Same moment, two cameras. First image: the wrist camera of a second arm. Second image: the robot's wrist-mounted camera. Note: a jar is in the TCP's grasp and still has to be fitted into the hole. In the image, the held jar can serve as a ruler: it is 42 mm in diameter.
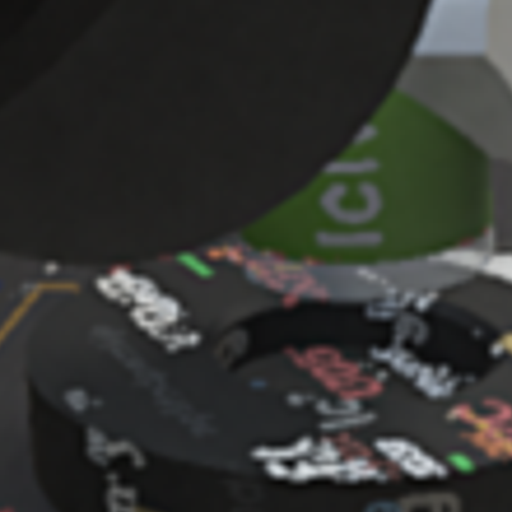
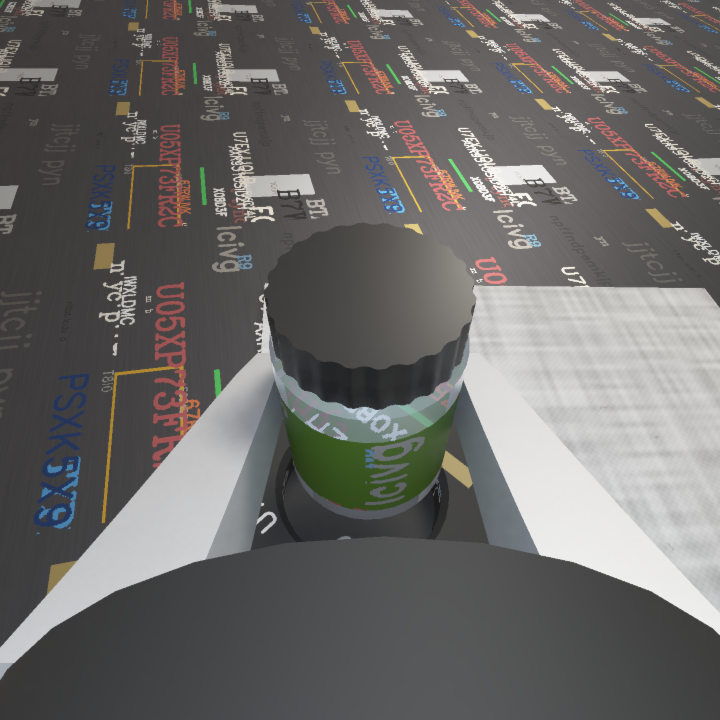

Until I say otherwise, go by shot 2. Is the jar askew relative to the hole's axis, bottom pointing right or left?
Right
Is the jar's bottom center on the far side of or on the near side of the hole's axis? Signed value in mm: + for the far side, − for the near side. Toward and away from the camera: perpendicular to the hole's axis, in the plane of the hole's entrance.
5
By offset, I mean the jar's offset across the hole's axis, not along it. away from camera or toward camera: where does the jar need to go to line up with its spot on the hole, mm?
toward camera, 5 mm
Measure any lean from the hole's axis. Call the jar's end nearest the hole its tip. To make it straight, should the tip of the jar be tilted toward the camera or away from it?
The tip should be tilted 2.7° toward the camera.
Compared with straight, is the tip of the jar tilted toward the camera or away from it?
The tip is tilted 2.7° away from the camera.
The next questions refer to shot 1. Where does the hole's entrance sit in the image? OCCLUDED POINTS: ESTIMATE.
(356, 337)
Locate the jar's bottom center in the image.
(368, 266)
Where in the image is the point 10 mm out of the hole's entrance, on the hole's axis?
(358, 281)
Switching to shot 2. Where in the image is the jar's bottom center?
(367, 450)
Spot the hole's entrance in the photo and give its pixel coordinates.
(363, 484)
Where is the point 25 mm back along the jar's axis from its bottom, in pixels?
(368, 399)
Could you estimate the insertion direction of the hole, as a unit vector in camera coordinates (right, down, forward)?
[-0.09, 0.65, 0.75]
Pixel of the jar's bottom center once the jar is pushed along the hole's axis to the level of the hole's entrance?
(363, 469)
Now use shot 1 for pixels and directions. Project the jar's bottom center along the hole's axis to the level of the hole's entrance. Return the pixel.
(366, 328)
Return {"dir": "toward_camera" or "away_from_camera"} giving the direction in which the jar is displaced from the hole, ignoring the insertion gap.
{"dir": "away_from_camera"}
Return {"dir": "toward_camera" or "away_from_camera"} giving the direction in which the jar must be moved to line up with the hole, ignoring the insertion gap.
{"dir": "toward_camera"}
